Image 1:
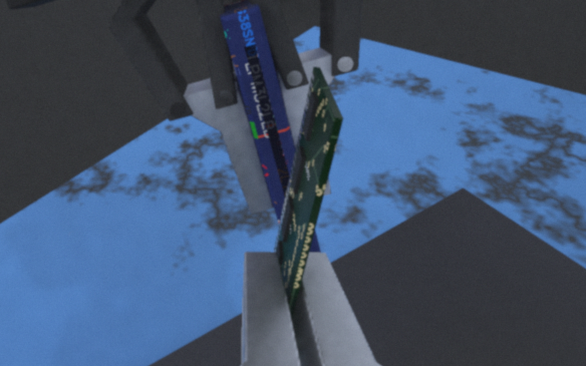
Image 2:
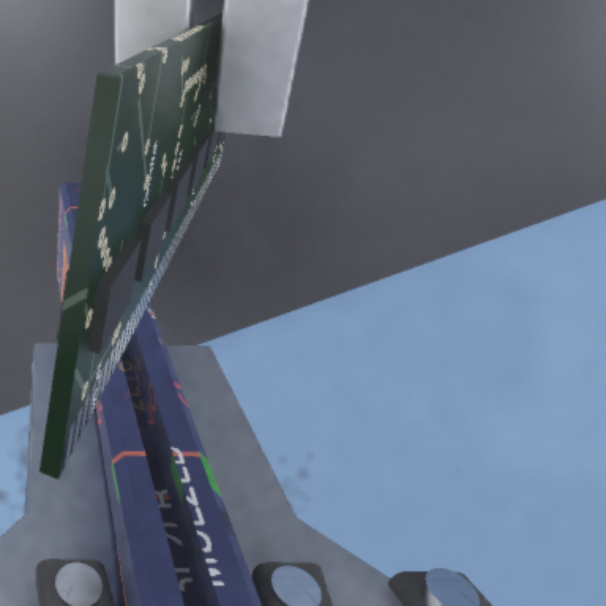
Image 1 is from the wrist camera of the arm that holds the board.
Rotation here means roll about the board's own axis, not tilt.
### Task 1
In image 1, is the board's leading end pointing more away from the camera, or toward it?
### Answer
away
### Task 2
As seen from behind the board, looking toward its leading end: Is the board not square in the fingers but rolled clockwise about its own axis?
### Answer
yes
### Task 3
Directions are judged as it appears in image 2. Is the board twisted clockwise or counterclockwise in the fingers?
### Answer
clockwise
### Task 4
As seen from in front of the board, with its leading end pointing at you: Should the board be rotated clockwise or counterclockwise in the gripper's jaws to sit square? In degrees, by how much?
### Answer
clockwise, 6°
